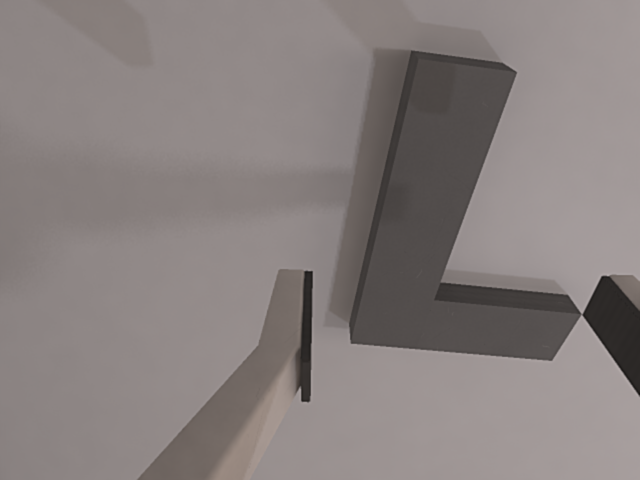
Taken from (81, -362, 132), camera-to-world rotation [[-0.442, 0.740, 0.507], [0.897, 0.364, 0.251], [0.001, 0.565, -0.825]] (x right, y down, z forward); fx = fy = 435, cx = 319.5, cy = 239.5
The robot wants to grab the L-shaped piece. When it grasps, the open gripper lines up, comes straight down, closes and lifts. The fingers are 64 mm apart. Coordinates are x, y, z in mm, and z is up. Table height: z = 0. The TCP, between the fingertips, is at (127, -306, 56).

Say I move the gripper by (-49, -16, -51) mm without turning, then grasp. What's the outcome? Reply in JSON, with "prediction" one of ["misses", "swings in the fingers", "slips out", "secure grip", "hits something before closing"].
{"prediction": "misses"}

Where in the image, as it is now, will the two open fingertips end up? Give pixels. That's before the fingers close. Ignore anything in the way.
(340, 10) and (584, 16)
